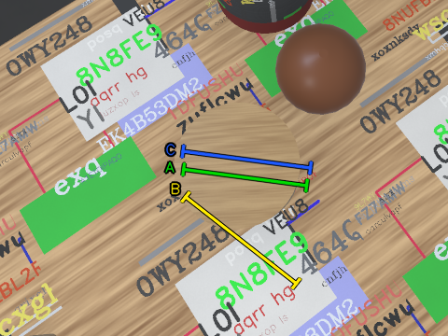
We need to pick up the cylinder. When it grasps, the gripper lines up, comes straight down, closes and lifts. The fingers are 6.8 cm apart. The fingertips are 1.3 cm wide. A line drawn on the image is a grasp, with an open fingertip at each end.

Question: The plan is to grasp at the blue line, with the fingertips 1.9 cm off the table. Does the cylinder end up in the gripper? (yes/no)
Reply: yes
